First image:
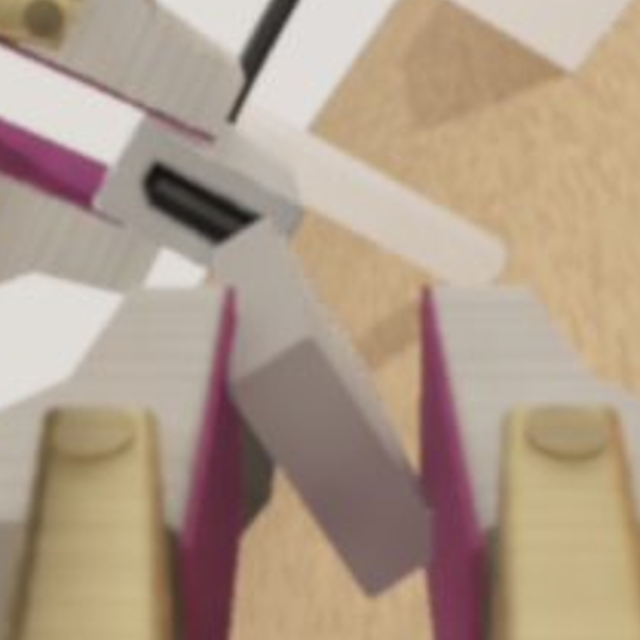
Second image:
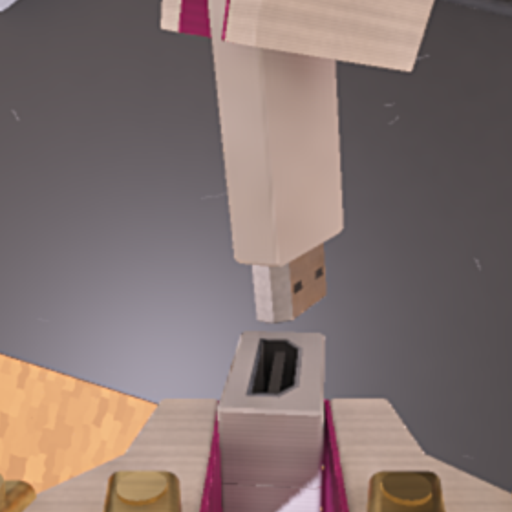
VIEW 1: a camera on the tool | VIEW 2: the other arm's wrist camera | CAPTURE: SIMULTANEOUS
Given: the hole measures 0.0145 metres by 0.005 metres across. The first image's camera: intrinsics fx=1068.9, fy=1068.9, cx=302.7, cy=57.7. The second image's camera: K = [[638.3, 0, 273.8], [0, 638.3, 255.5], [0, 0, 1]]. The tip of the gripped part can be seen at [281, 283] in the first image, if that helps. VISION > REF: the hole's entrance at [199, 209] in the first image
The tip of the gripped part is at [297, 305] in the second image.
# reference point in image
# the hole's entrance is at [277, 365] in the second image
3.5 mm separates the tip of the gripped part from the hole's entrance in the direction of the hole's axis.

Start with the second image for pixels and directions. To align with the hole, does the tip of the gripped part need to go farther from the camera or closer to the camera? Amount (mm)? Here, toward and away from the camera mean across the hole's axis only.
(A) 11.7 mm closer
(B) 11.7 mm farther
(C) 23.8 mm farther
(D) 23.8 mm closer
A
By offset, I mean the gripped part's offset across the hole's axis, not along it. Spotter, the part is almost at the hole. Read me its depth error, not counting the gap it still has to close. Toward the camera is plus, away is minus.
-11.7 mm
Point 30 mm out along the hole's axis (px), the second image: [276, 128]
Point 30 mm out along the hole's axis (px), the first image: [189, 303]
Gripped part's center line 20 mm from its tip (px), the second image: [286, 168]
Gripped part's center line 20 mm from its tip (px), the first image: [299, 342]
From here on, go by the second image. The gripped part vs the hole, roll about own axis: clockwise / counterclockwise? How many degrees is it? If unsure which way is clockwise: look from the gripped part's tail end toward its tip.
27 degrees clockwise
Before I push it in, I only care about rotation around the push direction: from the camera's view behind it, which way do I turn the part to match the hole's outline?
Counterclockwise
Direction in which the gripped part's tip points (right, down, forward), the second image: [0.08, 0.95, 0.29]
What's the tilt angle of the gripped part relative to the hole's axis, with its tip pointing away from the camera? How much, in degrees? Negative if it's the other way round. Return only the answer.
0
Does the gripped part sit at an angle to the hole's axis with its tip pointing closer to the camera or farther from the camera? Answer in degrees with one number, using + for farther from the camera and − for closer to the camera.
0
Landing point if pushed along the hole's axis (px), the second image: [296, 328]
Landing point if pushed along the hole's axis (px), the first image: [279, 273]
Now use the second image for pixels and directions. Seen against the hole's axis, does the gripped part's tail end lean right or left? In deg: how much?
4 degrees left
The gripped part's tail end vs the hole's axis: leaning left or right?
Left
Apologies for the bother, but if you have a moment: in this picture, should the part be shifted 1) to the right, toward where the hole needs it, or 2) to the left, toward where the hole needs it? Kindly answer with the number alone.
2
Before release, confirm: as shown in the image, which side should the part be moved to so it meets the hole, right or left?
Left
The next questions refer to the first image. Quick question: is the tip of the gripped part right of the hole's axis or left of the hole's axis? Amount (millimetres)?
9.0 mm right
